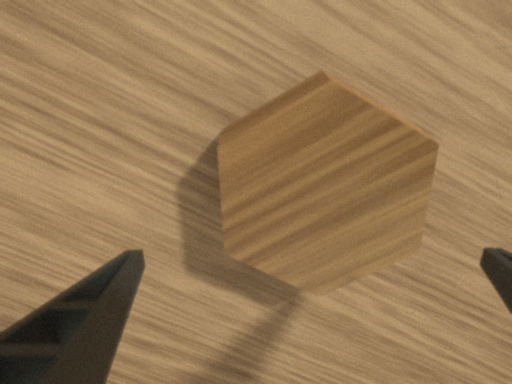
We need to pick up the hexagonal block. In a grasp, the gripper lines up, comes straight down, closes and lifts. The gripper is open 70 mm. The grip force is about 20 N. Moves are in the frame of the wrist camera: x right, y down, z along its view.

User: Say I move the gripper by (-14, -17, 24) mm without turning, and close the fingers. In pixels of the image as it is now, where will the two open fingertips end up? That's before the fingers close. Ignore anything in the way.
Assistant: (119, 179) and (379, 176)

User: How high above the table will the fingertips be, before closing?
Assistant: 10 mm

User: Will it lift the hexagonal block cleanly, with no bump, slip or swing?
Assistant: No
